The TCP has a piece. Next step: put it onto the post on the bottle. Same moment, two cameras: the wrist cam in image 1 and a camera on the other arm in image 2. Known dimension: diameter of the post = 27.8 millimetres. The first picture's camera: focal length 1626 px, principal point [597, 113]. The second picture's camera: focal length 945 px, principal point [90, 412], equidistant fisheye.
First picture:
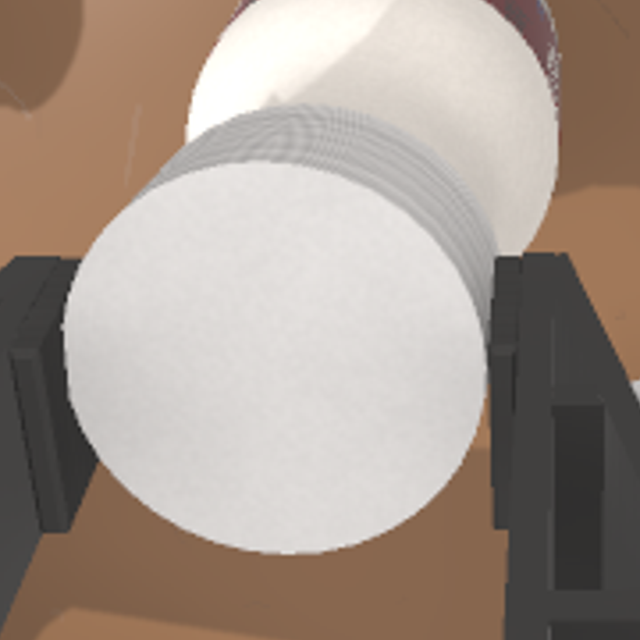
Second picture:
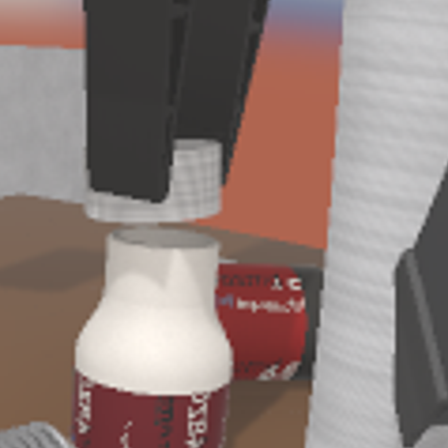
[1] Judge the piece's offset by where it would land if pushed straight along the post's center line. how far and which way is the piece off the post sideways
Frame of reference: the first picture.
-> 2 mm left
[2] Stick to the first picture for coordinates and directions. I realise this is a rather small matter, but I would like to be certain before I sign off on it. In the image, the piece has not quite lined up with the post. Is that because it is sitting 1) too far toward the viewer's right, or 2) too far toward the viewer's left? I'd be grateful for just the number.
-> 2
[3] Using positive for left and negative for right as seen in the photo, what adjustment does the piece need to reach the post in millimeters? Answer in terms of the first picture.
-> -2 mm
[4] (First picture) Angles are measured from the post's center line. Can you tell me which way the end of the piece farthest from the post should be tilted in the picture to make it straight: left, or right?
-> Right
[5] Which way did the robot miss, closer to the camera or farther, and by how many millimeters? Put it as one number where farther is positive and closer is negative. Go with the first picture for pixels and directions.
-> -3 mm
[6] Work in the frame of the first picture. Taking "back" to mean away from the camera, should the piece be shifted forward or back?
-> back
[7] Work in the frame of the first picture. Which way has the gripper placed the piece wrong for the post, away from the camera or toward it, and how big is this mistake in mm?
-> Toward the camera, 3 mm.
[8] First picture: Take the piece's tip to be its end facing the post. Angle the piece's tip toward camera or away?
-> toward
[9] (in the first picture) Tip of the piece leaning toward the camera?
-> No
